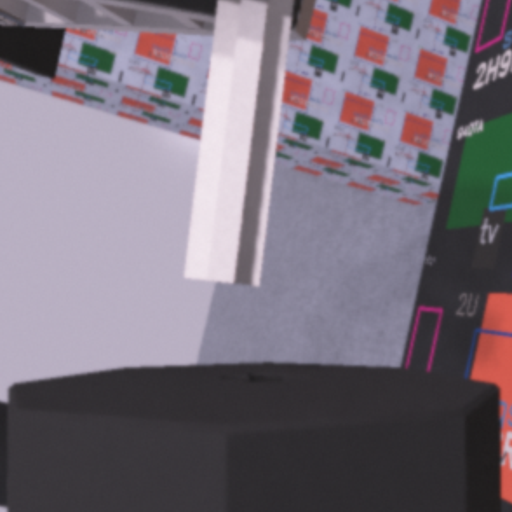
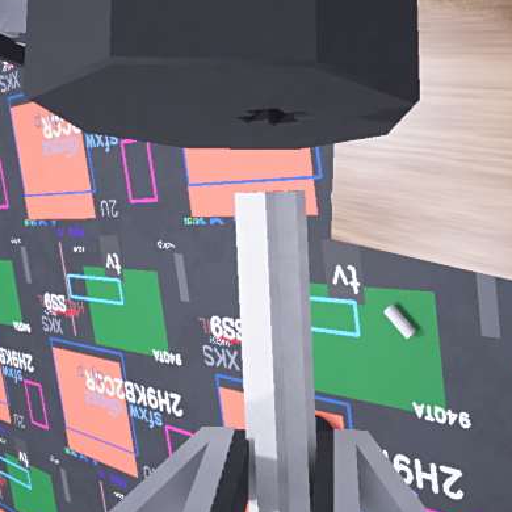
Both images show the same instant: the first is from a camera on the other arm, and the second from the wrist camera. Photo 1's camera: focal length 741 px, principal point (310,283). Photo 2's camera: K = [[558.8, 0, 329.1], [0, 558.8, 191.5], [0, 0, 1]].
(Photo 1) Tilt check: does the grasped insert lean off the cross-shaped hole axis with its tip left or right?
Left
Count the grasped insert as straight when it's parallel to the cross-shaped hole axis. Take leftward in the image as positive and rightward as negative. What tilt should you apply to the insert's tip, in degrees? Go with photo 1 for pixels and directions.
-7°
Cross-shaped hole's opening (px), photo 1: (265,377)
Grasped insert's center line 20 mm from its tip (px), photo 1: (243,105)
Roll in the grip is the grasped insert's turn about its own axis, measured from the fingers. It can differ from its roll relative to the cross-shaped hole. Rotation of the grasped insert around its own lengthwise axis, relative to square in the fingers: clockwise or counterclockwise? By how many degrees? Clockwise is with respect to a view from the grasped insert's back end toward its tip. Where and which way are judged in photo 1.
20 degrees counterclockwise
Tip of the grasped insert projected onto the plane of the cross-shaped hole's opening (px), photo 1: (222,375)
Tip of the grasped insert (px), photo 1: (222,282)
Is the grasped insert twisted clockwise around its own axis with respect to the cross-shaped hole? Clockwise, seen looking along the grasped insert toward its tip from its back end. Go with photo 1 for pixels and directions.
No
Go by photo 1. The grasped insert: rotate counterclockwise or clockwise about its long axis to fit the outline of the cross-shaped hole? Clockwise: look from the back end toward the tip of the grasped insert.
Clockwise
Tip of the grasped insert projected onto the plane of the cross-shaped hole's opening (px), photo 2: (269,108)
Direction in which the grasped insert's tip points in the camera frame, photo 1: [-0.12, 0.99, -0.02]
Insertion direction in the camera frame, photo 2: [-0.01, -0.99, 0.10]
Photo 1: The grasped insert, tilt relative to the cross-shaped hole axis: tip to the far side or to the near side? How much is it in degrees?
1 degree to the far side
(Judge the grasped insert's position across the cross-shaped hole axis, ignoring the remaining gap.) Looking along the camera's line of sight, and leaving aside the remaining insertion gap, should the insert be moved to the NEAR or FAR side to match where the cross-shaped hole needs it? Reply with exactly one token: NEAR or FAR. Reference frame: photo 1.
NEAR
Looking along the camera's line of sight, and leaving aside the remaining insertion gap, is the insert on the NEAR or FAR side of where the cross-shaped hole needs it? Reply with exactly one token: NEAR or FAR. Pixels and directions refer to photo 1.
FAR
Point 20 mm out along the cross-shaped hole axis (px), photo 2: (275,267)
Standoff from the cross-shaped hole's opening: 11 mm
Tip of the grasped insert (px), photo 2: (269,191)
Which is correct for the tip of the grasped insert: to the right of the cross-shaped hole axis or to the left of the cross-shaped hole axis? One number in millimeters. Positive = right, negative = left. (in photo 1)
-5
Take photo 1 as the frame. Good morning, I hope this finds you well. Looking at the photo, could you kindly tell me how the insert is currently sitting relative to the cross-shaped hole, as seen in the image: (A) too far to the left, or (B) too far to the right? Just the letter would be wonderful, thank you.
A
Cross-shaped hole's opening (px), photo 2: (275,117)
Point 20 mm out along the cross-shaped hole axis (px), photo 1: (265,196)
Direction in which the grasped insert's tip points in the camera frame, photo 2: [-0.04, -1.00, -0.02]
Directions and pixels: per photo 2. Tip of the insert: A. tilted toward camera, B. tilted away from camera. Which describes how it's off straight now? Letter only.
A
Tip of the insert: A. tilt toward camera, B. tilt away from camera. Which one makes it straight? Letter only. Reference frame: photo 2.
B
